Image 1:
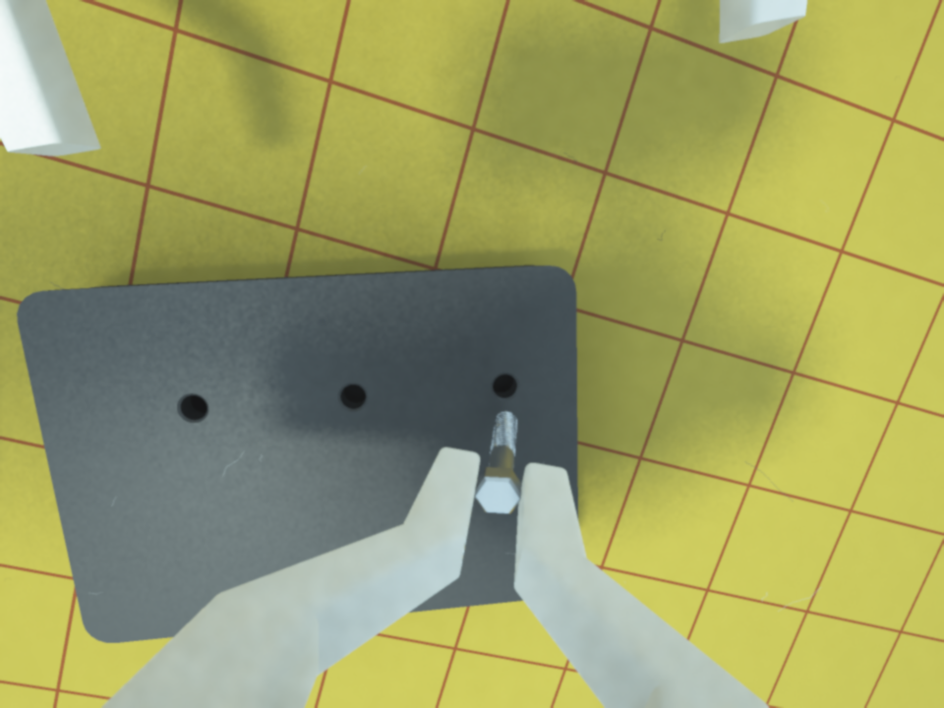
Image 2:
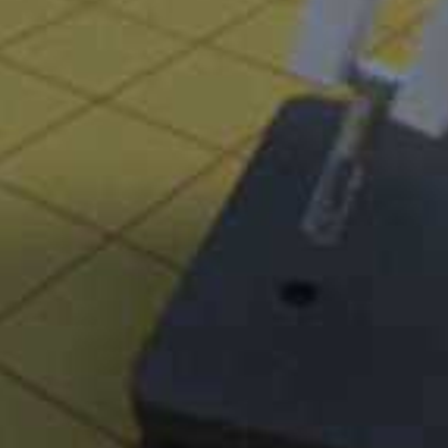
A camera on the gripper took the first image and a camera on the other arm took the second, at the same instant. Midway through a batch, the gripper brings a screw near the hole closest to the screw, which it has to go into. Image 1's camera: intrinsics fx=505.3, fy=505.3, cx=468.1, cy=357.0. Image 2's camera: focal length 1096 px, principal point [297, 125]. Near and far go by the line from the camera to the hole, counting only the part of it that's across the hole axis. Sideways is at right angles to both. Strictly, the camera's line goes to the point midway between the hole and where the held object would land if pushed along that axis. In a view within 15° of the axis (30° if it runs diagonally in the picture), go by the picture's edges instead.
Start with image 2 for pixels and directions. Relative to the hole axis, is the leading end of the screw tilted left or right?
Left

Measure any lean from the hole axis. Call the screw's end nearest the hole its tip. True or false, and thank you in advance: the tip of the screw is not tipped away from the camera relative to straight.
True

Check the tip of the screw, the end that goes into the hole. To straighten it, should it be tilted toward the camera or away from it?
Away from it

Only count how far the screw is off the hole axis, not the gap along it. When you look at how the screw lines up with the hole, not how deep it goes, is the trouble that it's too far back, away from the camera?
Yes

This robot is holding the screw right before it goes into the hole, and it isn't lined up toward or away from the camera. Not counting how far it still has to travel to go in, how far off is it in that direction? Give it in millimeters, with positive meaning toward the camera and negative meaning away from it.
-6.0 mm

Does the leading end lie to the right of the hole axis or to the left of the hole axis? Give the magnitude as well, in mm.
Right, 2.2 mm

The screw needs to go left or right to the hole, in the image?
Left
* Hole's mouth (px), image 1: [505, 386]
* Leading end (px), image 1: [506, 420]
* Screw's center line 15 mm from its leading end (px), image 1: [501, 458]
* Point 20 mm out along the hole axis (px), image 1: [521, 411]
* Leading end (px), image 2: [319, 233]
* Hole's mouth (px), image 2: [300, 289]
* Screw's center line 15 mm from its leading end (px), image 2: [353, 144]
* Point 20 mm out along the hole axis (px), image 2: [307, 175]
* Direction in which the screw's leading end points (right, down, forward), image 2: [-0.31, 0.88, 0.36]
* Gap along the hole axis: 5.9 mm
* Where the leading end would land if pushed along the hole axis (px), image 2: [316, 265]
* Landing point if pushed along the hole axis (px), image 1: [502, 412]
